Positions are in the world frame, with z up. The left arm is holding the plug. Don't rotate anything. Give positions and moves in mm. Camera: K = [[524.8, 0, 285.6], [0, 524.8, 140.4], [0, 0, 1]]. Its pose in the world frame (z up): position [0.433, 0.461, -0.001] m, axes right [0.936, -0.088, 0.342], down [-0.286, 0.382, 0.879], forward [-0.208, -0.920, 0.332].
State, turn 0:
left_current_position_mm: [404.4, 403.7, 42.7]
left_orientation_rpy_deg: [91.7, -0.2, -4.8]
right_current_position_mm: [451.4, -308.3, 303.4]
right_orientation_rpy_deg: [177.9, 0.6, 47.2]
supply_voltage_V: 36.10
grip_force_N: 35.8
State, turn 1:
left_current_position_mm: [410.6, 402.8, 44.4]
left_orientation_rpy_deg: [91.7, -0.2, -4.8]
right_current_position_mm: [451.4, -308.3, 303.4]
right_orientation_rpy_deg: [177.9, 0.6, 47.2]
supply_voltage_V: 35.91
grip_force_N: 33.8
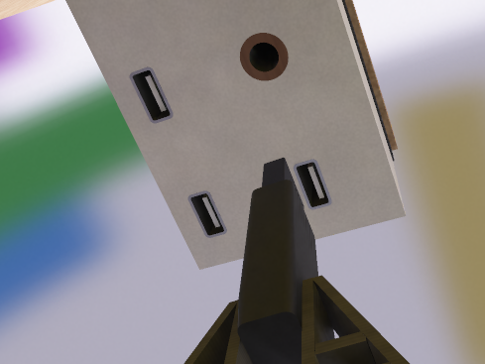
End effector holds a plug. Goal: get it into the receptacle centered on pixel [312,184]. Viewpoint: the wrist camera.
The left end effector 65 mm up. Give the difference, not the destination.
[0.0, 0.0, 65.0]
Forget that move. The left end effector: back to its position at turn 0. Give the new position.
[404.4, 403.7, 42.7]
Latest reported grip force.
33.8 N
